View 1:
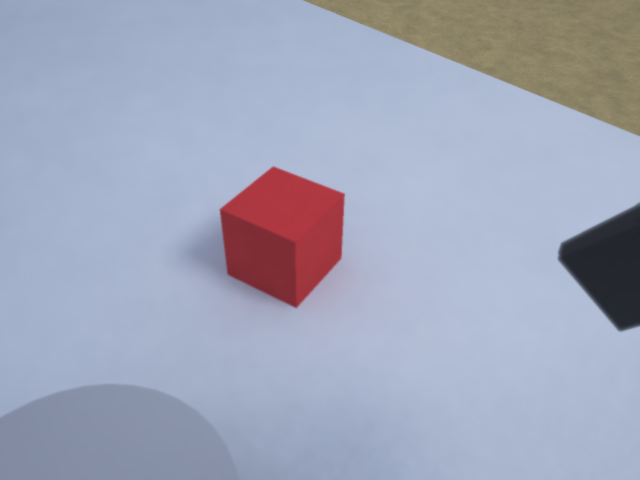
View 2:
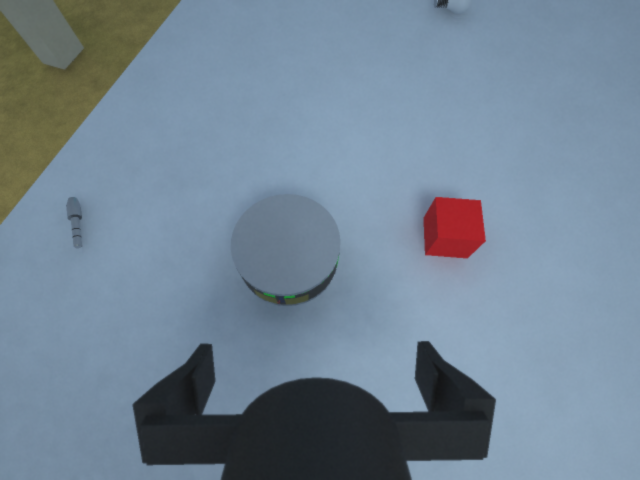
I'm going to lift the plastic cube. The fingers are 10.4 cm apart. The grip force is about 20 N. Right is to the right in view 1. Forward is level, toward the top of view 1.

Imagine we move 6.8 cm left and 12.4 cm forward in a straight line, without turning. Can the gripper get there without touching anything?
Yes
